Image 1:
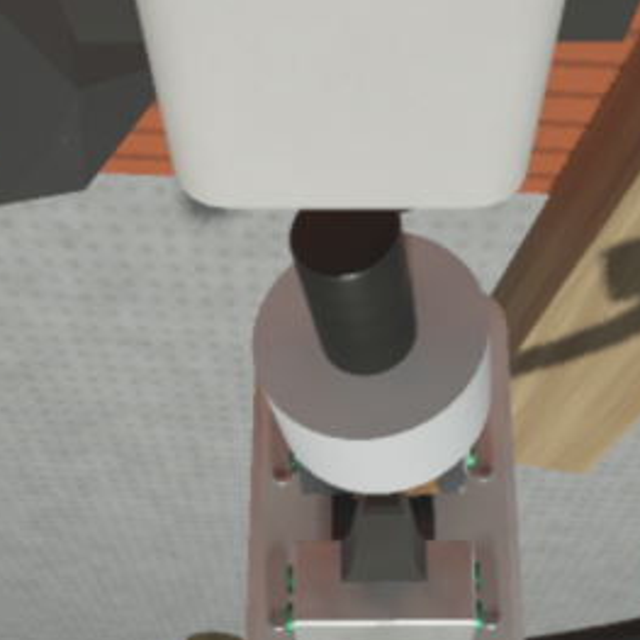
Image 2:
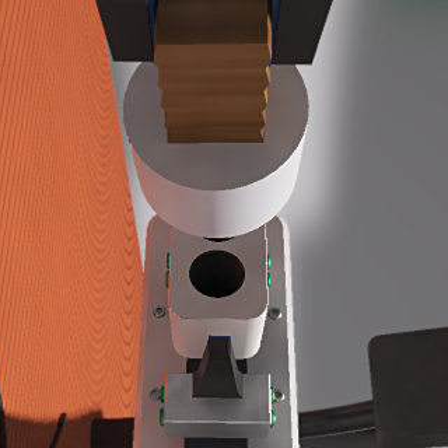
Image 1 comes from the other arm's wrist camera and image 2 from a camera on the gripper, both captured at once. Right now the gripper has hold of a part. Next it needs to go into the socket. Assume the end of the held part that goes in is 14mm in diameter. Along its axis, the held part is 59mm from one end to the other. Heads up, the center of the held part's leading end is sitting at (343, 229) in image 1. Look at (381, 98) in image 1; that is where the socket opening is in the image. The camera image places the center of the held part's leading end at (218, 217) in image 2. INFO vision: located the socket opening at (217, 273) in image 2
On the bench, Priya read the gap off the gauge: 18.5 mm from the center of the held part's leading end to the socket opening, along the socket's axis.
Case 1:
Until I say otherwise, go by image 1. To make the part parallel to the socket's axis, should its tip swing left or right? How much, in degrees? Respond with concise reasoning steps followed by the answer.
Tip at (343, 229)
50 mm back along its center line: (391, 430)
If it were straight, that would be at (345, 442)
The difference has a component of 45.9 px right
At about 5.91 px/mm, that's 45.9 / 5.91 = 7.8 mm
Its tail end leans asin(7.8 / 50) = 9° that way, so its tip points left
Final answer: 9 degrees right
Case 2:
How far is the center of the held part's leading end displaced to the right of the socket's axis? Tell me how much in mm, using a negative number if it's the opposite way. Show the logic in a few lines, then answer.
Tip at (343, 229), socket at (381, 98)
Gap along the axis ≈ 18.5 mm
Pushed straight in, it lands at (342, 98)
Its miss has a component of 39.2 px left
Scale that way ≈ 9.79 px/mm
Offset = 39.2 / 9.79 = 4.0 mm
Final answer: -4.0
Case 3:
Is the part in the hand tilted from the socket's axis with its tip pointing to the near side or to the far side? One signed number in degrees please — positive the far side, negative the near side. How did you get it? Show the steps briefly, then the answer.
Tip at (343, 229)
50 mm back along its center line: (391, 430)
If it were straight, that would be at (345, 442)
The difference has a component of 10.2 px to the far side
At about 5.22 px/mm, that's 10.2 / 5.22 = 2.0 mm
Its tail end leans asin(2.0 / 50) = 2° that way, so its tip points to the near side
Final answer: -2
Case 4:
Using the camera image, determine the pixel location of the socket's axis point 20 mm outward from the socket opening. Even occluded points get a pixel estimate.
(376, 238)
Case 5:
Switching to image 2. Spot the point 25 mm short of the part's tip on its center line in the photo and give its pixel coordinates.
(216, 153)
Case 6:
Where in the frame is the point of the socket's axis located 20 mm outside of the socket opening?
(218, 226)
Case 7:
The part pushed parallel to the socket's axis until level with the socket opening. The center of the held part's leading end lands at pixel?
(217, 261)
